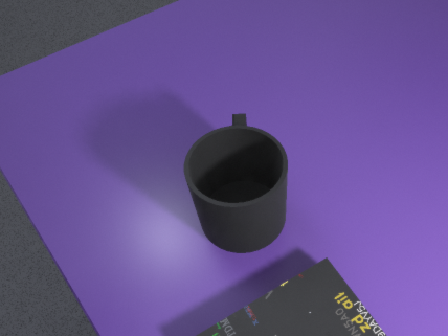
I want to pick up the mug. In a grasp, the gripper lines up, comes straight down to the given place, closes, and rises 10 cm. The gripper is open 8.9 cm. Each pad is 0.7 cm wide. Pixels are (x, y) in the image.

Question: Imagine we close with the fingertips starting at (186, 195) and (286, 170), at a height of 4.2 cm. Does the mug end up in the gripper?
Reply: Yes.
